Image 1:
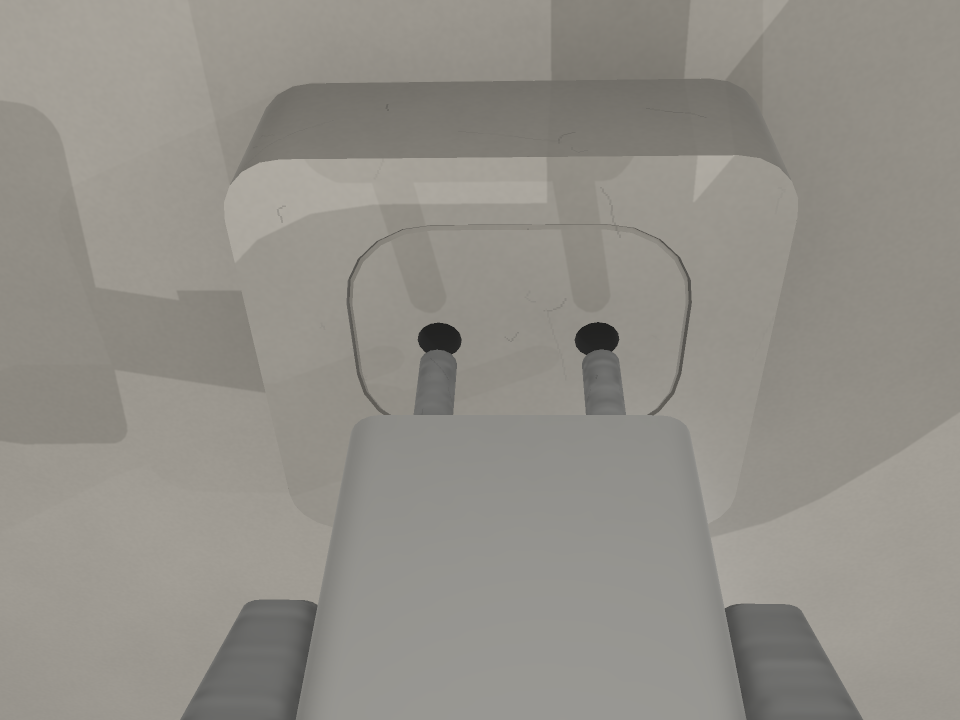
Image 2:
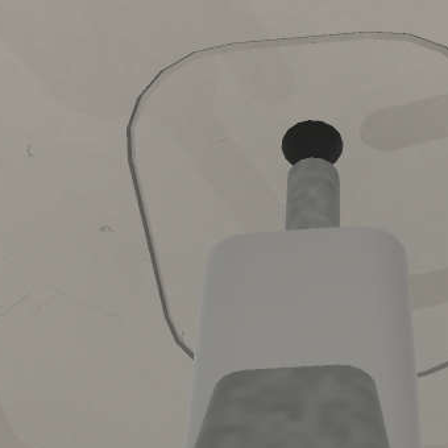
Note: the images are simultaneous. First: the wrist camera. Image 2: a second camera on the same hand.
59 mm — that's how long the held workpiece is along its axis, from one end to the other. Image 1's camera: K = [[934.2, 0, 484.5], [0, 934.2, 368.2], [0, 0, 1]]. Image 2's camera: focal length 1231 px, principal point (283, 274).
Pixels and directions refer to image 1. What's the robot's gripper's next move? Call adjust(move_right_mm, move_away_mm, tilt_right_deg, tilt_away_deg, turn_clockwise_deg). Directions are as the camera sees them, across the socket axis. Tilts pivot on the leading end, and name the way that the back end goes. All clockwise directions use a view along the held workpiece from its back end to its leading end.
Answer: adjust(-0.1, 0.1, 0, 0, 0)
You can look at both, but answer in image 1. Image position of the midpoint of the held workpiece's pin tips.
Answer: (519, 361)
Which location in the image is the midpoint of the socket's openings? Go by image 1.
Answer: (518, 339)
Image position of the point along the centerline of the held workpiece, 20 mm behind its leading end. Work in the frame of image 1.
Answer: (519, 489)
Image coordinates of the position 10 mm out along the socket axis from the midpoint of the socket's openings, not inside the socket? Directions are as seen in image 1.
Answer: (518, 395)
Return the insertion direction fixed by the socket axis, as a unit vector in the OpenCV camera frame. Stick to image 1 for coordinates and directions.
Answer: [0.03, -0.65, 0.76]
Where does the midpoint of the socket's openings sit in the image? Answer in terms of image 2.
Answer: (322, 231)
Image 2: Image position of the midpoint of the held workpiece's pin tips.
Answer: (323, 261)
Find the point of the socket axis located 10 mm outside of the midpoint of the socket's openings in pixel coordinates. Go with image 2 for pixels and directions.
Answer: (322, 304)
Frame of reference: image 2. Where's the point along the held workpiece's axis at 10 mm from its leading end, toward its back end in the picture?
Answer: (323, 339)
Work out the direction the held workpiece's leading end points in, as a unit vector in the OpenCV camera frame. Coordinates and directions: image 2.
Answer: [0.03, -0.65, 0.76]
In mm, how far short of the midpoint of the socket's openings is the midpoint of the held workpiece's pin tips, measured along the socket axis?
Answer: 4.1 mm
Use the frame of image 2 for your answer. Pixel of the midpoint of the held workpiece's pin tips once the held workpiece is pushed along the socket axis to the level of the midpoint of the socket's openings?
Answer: (323, 232)
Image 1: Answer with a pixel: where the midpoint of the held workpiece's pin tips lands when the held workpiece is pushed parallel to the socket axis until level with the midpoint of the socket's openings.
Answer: (519, 339)
